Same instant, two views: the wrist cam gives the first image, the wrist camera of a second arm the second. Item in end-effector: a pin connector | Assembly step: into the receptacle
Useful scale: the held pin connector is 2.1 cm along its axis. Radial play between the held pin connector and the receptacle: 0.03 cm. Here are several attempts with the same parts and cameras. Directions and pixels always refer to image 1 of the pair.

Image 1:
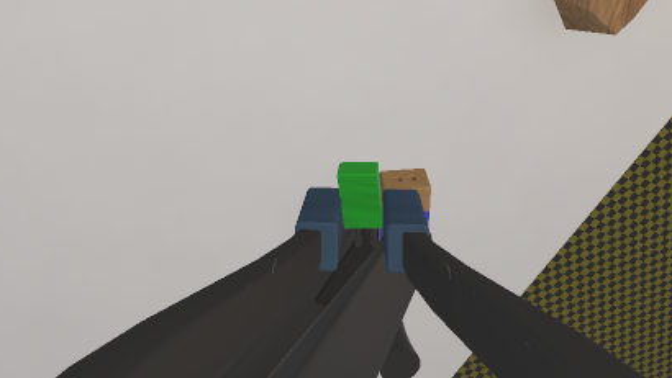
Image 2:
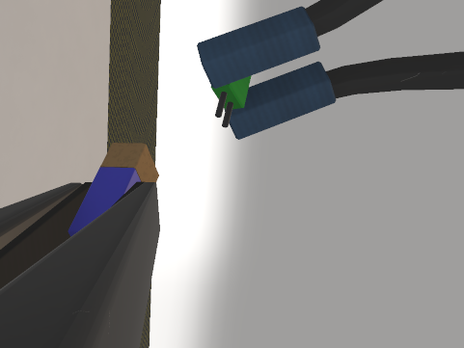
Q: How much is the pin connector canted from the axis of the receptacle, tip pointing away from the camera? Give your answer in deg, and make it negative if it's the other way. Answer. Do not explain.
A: 0
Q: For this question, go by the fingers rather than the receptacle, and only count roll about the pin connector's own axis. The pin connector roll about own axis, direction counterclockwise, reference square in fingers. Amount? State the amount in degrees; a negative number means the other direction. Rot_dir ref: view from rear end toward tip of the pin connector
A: -4
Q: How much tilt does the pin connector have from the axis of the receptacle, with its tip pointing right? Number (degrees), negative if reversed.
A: 6
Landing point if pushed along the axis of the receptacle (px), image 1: (367, 246)
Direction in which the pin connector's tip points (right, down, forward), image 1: [0.13, 0.87, 0.48]

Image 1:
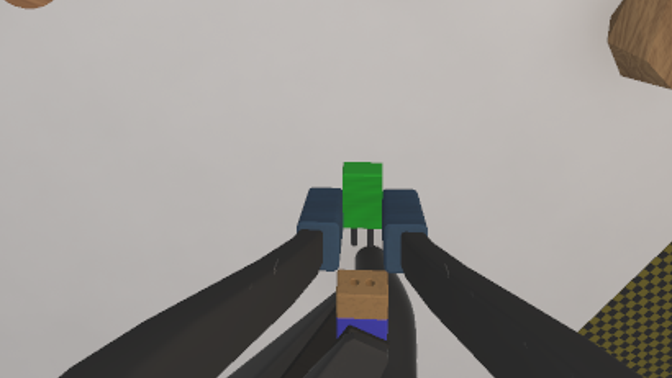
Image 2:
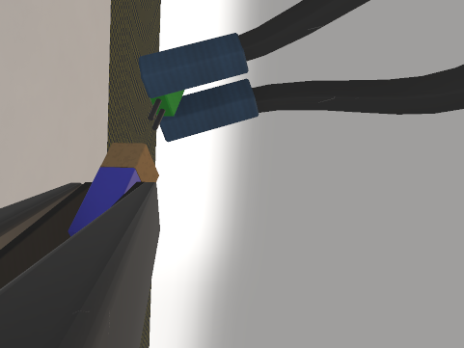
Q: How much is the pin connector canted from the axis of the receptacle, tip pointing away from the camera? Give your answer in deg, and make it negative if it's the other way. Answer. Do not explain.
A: 0
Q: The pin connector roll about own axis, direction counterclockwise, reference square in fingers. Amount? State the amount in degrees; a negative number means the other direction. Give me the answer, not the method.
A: 0
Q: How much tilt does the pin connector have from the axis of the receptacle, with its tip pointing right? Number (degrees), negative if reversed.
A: 0
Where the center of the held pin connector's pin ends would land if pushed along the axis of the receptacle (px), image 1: (362, 282)
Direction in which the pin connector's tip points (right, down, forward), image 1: [0.03, 0.87, 0.50]

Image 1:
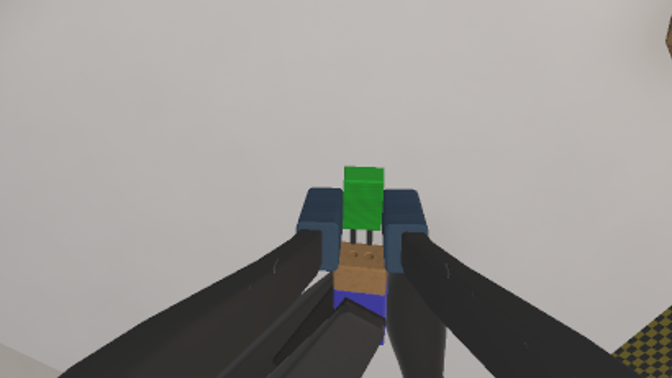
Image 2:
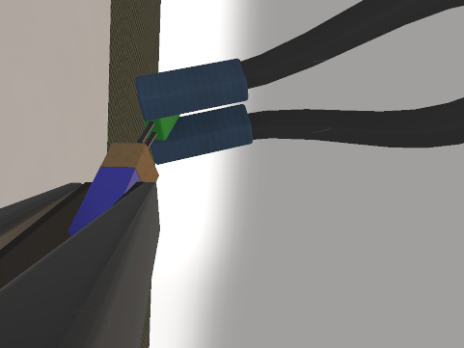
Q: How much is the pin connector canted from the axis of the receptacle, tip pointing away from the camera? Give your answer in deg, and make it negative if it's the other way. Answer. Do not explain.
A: 6
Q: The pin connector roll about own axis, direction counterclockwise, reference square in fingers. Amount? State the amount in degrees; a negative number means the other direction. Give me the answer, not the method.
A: 0
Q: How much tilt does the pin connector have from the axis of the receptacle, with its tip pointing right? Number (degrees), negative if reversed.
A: -2
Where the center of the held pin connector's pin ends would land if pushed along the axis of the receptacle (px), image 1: (361, 254)
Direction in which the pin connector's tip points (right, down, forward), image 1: [0.01, 0.81, 0.59]

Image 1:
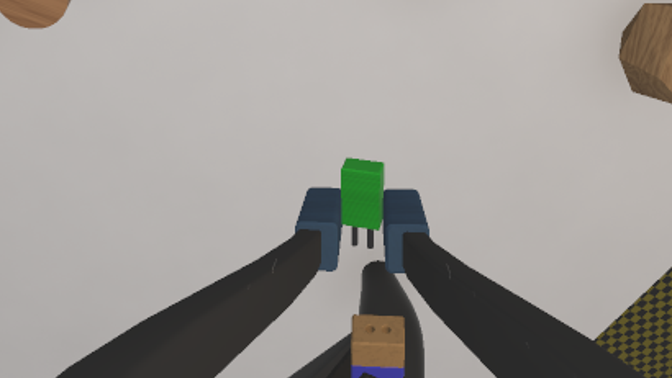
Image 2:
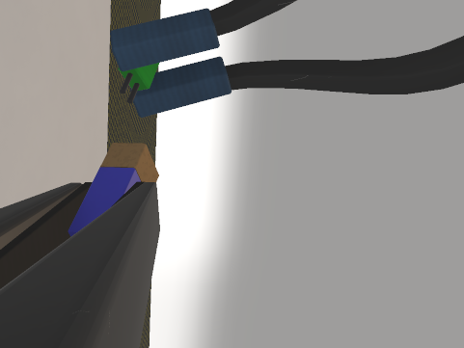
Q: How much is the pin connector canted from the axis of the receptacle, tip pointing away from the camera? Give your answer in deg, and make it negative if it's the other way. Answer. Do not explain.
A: -4
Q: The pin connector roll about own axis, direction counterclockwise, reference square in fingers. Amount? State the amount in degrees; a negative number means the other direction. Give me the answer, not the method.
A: -12
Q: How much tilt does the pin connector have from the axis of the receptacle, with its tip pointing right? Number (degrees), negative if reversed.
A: 0
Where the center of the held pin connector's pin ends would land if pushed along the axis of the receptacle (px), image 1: (362, 301)
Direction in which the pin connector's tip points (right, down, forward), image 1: [0.03, 0.90, 0.44]

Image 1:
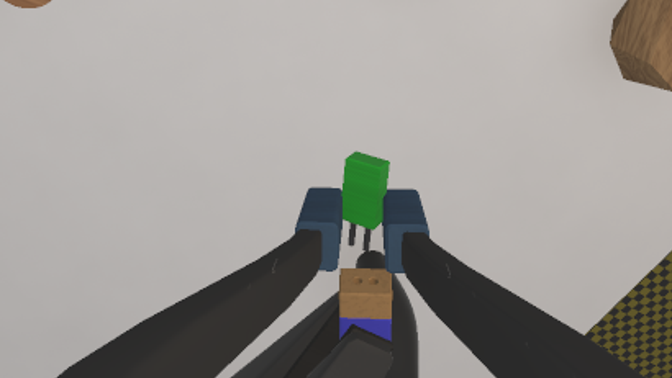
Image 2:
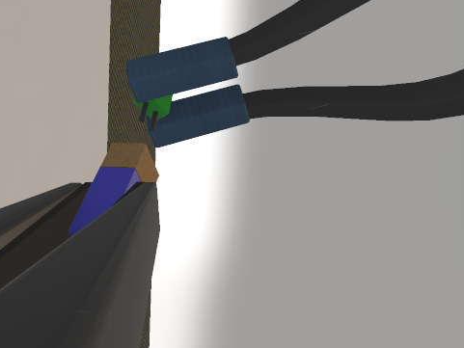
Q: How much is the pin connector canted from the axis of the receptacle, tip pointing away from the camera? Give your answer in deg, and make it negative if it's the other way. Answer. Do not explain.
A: -12
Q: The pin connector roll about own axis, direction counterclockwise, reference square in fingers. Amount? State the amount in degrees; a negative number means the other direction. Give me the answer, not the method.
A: -26
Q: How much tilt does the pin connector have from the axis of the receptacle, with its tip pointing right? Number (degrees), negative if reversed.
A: -5
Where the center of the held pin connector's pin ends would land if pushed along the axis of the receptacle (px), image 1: (358, 279)
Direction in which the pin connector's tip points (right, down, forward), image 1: [-0.07, 0.95, 0.31]

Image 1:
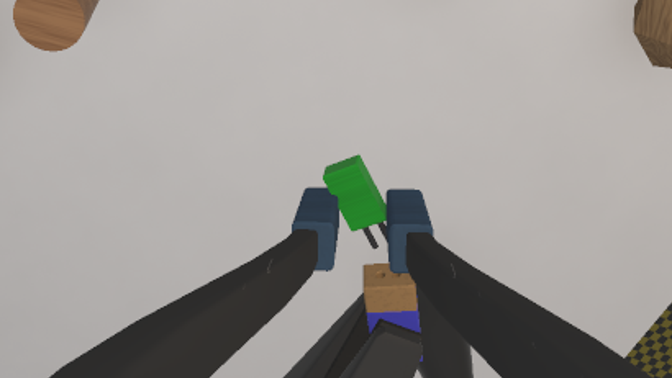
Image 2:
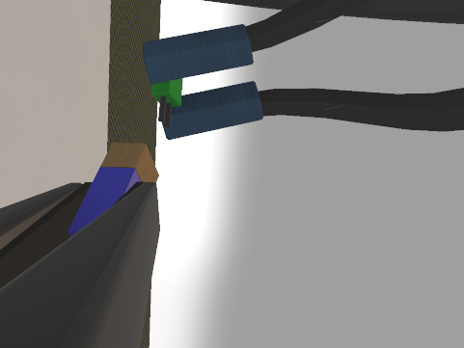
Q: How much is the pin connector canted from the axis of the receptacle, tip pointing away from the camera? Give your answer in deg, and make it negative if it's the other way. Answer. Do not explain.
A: -9
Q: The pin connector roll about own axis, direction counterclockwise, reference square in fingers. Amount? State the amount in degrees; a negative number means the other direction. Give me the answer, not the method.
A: -5
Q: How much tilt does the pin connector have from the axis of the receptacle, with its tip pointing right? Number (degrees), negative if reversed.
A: 19
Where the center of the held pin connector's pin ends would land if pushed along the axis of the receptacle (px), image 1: (387, 283)
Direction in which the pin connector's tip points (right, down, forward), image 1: [0.45, 0.85, 0.26]
